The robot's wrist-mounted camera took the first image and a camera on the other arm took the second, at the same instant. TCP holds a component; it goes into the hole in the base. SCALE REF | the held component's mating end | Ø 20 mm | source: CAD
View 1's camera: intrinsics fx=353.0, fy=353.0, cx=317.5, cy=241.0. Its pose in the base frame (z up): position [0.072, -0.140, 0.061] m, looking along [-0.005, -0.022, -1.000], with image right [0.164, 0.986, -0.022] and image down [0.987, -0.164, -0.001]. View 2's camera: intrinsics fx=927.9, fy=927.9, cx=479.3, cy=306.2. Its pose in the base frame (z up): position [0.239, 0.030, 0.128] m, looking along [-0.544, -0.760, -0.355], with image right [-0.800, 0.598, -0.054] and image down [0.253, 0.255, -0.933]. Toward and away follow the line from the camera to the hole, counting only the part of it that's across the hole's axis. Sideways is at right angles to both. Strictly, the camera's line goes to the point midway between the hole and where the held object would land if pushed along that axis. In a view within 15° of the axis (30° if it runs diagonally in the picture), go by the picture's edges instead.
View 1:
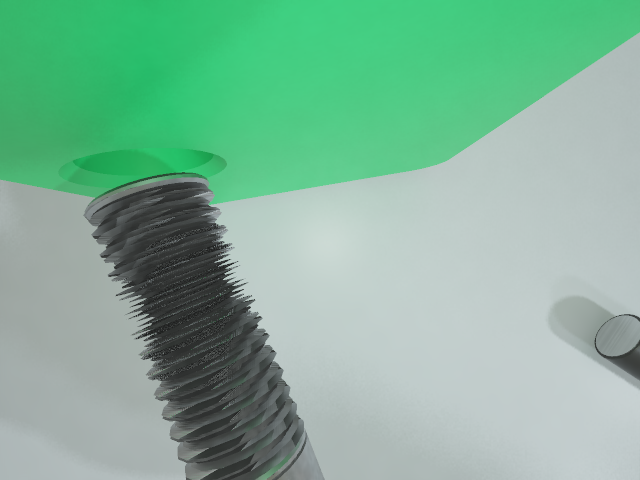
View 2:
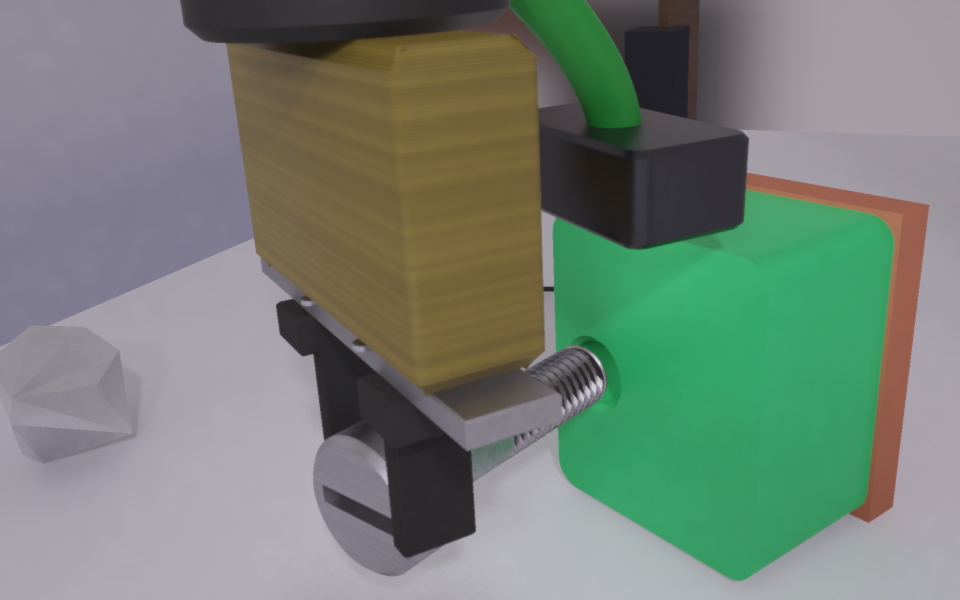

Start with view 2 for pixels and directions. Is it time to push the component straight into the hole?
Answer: No. Tilt the component's back end 7° toward the top of the picture and 10° to the far side, pivoting on its tip. Shift the component 1 mm toward the bottom of the picture and 1 mm to the far side. Then slide it straight in.

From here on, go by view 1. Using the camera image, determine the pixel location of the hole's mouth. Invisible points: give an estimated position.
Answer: x=150, y=171

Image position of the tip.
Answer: x=149, y=194

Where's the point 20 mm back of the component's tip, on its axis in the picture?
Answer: x=193, y=308

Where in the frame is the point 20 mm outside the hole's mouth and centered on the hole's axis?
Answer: x=169, y=288

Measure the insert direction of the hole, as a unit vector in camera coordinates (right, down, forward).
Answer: [-0.16, -0.99, 0.00]

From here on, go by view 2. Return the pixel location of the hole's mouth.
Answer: x=592, y=374

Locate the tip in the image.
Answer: x=582, y=373

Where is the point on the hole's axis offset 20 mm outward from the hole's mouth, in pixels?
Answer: x=544, y=393

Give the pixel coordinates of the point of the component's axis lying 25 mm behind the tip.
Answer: x=533, y=403

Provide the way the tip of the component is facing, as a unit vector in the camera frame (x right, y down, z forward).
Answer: [0.66, -0.30, 0.69]

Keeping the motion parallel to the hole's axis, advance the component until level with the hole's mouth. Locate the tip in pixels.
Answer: x=592, y=369

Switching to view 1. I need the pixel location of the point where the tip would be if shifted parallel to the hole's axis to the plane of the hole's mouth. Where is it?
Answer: x=145, y=169

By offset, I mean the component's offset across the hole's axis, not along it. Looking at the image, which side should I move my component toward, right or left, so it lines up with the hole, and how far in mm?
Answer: Right, 1 mm
